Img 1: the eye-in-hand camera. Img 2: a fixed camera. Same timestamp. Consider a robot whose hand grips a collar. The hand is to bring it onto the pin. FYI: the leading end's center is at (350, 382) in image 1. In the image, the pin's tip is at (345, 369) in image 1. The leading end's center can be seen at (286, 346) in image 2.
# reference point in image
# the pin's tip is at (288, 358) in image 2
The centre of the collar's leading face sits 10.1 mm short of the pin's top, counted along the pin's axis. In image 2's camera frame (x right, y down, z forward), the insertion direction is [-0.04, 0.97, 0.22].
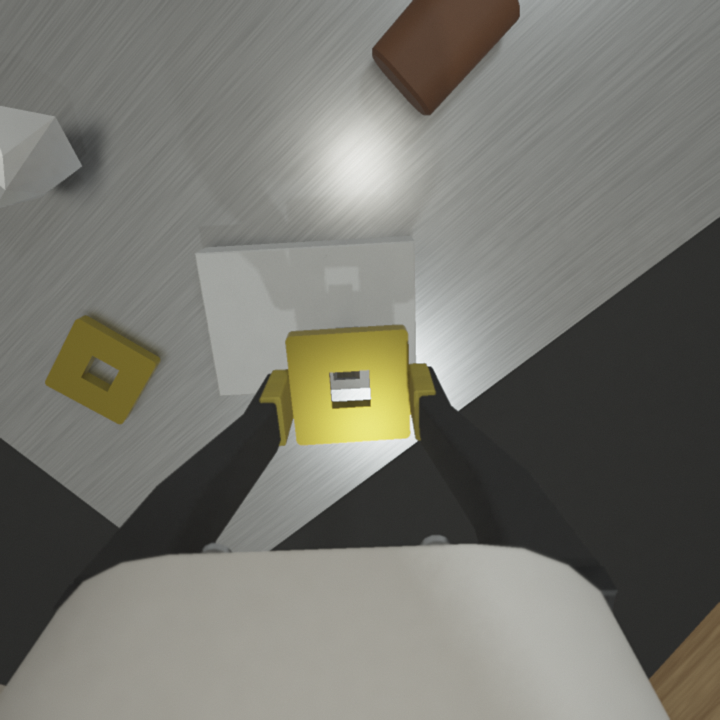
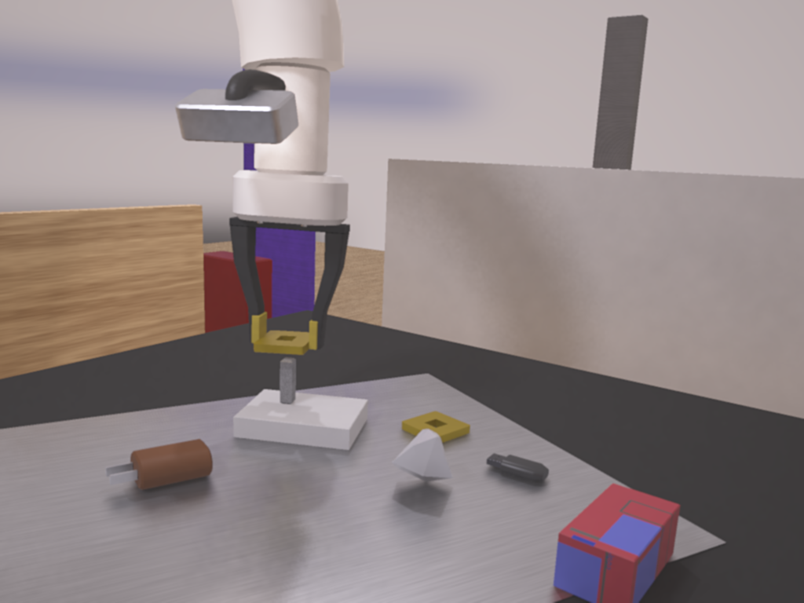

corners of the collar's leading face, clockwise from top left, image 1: (286, 331), (406, 323), (408, 429), (298, 436)
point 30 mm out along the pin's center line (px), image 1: (343, 405)
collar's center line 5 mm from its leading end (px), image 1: (350, 388)
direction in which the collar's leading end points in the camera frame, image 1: [-0.03, -0.34, 0.94]
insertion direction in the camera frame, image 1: [0.00, -0.37, 0.93]
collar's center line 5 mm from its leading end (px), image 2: (286, 340)
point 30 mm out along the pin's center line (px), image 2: (288, 322)
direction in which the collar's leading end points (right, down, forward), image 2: [-0.01, 0.97, 0.24]
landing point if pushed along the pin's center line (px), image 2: (286, 358)
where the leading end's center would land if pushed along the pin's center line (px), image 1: (350, 371)
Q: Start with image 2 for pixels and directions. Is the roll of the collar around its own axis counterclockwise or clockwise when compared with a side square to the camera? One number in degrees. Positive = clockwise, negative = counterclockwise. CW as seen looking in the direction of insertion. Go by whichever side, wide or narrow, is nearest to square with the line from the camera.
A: 19
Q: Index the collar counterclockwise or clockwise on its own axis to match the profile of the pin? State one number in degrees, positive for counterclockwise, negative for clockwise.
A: 0
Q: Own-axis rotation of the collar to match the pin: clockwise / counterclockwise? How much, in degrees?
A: 0°
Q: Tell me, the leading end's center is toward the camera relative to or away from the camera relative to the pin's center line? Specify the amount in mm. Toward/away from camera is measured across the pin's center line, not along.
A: away, 1.5 mm
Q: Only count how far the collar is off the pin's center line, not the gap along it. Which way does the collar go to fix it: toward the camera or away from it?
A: Toward the camera, 1.5 mm.
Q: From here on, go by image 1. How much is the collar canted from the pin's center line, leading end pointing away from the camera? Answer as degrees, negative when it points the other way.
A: 1
